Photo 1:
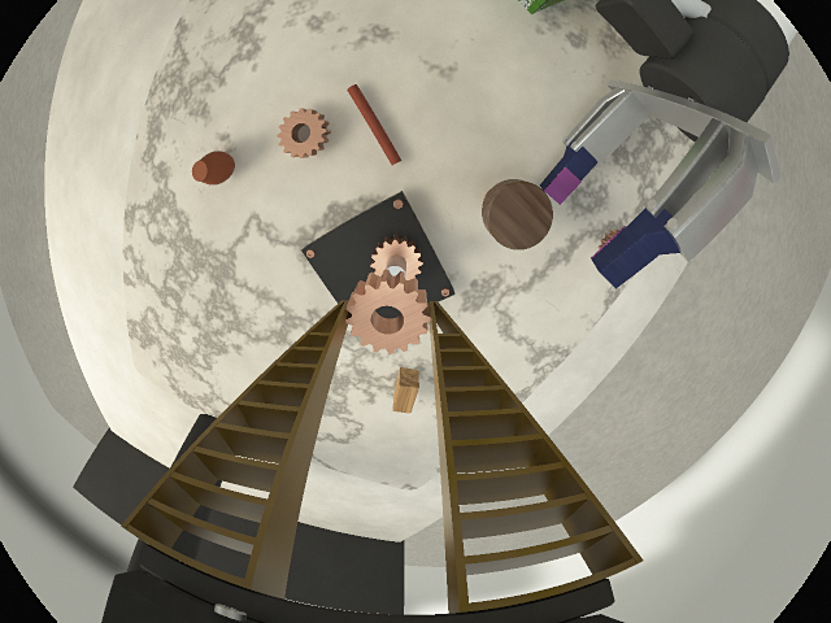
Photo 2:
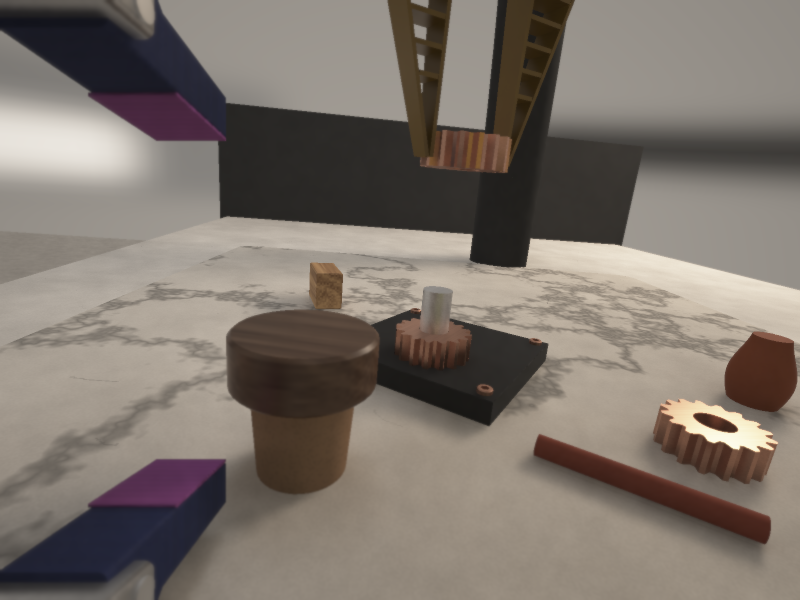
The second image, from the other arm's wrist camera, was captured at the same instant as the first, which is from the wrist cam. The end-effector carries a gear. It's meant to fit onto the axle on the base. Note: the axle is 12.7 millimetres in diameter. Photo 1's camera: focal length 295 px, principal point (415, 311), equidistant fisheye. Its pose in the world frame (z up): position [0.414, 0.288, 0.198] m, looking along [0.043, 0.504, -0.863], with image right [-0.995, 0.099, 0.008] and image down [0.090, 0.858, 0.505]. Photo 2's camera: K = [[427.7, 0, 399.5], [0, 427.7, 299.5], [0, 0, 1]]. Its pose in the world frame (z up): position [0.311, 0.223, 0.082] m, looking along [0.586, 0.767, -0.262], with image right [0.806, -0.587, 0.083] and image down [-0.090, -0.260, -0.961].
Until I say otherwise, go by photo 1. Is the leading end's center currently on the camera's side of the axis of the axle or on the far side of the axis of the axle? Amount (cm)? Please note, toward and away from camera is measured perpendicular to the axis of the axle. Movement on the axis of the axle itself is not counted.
camera's side, 0.8 cm

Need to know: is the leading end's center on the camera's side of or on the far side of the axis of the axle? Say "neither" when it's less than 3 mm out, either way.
camera's side

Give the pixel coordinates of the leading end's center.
(389, 305)

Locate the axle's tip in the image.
(394, 275)

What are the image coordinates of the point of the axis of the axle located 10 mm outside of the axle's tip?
(394, 283)

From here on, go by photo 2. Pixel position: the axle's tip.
(438, 289)

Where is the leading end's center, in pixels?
(462, 169)

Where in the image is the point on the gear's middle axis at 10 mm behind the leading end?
(465, 141)

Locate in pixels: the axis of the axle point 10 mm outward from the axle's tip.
(440, 266)

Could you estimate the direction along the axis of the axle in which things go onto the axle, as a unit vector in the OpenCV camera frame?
[-0.08, 0.96, 0.26]

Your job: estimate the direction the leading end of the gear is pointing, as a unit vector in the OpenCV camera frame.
[-0.08, 0.96, 0.26]

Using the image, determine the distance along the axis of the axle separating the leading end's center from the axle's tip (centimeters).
5.0 cm

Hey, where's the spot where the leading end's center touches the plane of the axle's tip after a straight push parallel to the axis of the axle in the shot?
(448, 294)

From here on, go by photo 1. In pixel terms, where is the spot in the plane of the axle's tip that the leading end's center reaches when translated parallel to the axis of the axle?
(395, 263)
